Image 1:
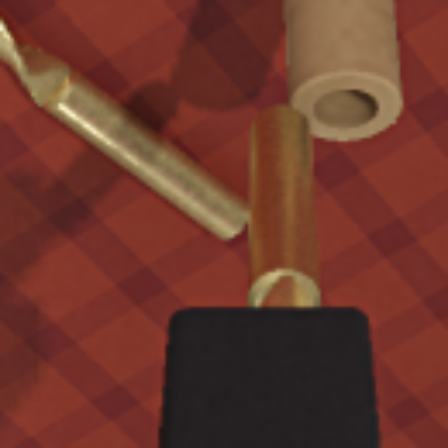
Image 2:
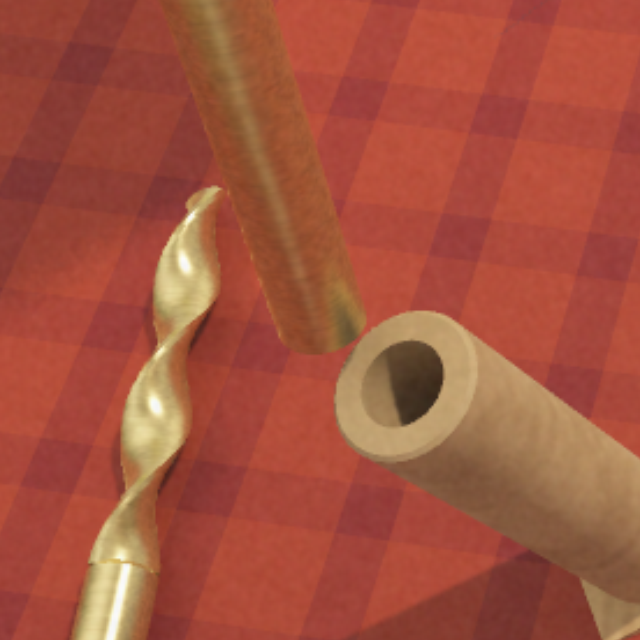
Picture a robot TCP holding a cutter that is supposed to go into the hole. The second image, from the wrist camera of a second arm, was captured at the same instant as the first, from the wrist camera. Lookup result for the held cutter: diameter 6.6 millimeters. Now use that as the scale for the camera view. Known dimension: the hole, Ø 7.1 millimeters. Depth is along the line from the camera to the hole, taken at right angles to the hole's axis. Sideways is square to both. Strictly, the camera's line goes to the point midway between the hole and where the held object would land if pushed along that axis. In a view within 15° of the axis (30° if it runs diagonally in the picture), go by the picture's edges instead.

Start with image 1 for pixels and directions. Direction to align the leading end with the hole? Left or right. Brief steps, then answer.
Leading end at [280, 130], hole at [345, 109]
Gap along the axis ≈ 2.4 mm
Pushed straight in, it lands at [280, 112]
Its miss has a component of 65.7 px left
Scale that way ≈ 9.29 px/mm
Offset = 65.7 / 9.29 = 7.1 mm
Answer: right
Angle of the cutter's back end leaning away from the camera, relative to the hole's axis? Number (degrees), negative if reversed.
-27
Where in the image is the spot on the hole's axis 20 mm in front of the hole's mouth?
[355, 266]
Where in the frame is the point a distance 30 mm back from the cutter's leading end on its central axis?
[283, 274]
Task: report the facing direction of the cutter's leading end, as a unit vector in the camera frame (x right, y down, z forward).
[-0.01, -0.42, 0.91]
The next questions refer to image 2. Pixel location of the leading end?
[324, 329]
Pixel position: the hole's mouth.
[402, 383]
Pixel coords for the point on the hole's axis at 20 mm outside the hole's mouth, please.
[238, 277]
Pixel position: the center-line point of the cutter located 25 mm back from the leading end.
[236, 62]
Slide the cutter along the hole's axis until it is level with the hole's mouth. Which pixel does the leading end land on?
[342, 341]
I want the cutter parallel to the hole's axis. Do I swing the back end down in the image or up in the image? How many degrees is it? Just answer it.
down, 27 deg
